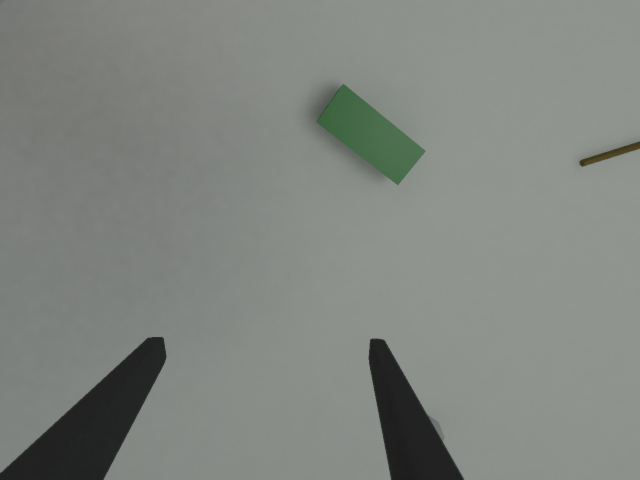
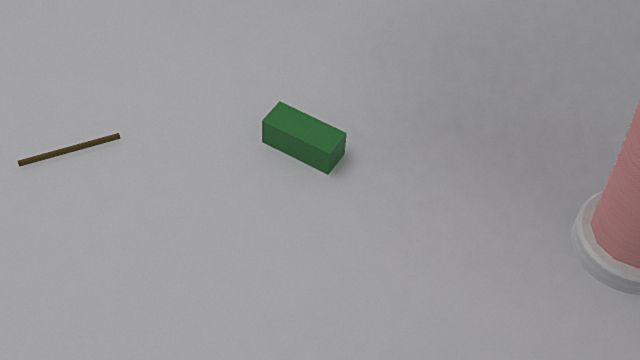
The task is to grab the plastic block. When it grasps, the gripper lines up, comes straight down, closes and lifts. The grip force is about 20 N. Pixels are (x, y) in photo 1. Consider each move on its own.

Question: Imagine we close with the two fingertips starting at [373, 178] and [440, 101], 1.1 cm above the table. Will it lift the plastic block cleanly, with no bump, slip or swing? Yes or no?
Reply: Yes

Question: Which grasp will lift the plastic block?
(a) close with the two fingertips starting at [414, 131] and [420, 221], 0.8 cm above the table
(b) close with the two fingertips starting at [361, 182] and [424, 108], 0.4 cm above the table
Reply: (b)

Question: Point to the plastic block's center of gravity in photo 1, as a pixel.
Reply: [368, 135]

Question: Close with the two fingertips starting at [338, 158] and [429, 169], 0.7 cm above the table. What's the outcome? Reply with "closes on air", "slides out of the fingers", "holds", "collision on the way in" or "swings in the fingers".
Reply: slides out of the fingers

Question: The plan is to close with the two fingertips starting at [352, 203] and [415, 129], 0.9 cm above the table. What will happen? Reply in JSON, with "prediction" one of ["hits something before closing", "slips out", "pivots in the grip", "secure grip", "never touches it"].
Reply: {"prediction": "secure grip"}

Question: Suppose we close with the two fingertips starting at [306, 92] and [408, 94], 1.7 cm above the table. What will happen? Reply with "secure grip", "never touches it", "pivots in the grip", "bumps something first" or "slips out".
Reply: slips out

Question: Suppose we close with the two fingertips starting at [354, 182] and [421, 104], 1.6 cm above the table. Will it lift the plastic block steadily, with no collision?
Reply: Yes

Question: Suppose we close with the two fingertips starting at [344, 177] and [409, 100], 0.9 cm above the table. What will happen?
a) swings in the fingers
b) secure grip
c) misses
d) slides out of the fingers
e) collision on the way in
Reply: b

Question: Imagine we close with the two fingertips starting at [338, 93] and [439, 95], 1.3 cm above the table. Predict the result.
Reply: A finger hits the plastic block on the way in.

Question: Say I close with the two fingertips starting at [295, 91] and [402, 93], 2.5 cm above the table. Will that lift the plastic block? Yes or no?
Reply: No
